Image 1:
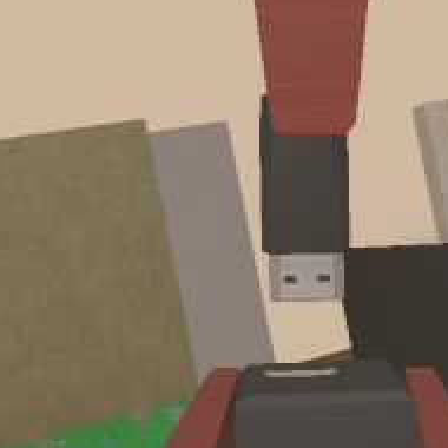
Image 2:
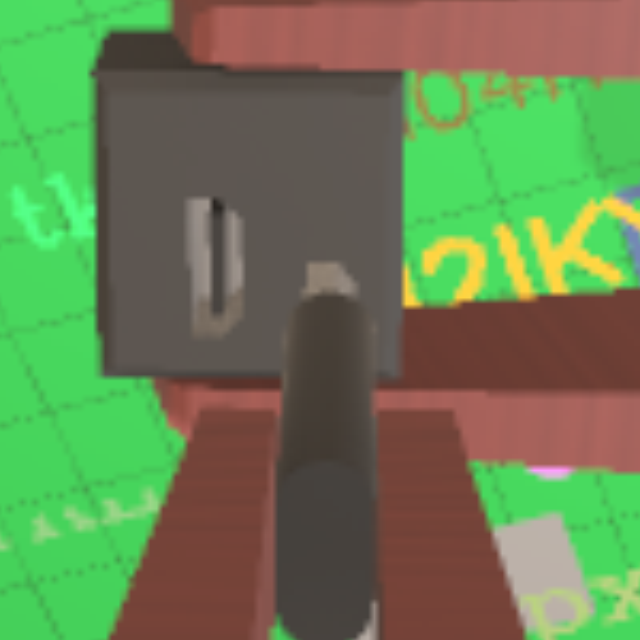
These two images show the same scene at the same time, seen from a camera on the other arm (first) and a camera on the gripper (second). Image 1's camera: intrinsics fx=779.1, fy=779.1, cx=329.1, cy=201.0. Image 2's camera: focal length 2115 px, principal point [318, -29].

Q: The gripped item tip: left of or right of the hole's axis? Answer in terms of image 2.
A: Right
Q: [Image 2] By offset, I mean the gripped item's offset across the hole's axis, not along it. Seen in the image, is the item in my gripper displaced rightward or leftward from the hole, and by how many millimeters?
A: Rightward, 11.4 mm
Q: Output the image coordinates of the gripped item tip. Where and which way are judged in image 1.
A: [307, 300]
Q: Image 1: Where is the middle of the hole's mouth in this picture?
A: [301, 373]
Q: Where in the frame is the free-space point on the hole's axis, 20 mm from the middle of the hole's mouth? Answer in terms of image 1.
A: [299, 274]
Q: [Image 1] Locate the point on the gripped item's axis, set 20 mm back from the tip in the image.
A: [305, 193]
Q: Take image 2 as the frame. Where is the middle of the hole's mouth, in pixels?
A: [216, 268]
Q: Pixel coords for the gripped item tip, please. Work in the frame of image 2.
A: [330, 332]
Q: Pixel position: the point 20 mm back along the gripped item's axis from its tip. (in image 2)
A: [327, 437]
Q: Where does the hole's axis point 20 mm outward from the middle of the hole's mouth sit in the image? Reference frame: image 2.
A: [201, 358]
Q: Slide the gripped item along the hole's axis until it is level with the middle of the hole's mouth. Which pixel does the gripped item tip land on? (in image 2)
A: [332, 261]
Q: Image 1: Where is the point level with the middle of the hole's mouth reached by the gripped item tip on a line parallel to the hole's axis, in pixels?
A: [308, 386]
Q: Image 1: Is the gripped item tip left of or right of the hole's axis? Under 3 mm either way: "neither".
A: neither
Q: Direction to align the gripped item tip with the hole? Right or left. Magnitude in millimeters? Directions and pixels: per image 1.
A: Left, 1.4 mm
